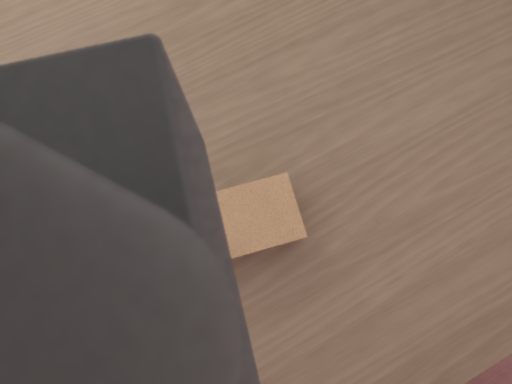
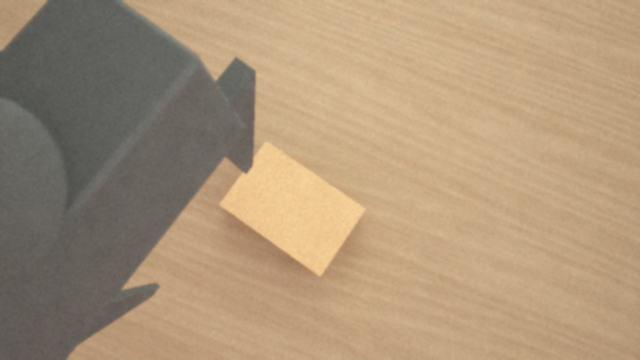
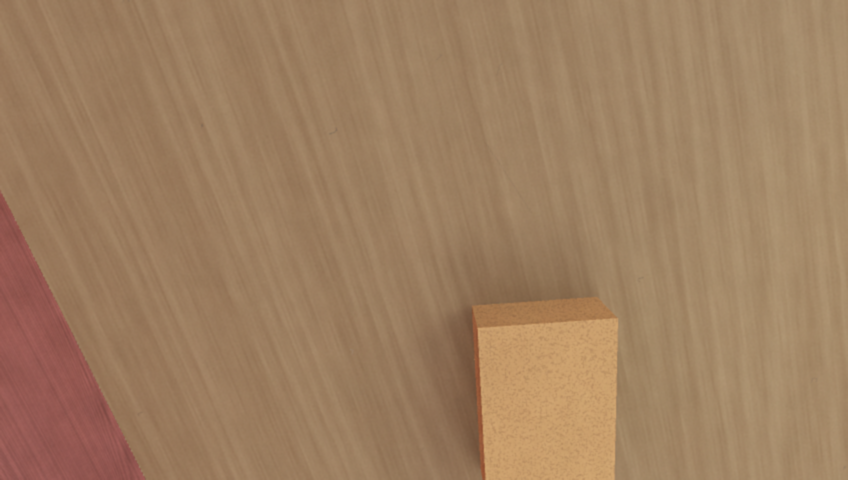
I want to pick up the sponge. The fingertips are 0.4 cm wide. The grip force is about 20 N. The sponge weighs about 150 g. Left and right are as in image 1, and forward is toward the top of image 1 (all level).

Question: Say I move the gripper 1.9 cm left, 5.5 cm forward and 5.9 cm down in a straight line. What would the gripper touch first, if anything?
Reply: Nothing
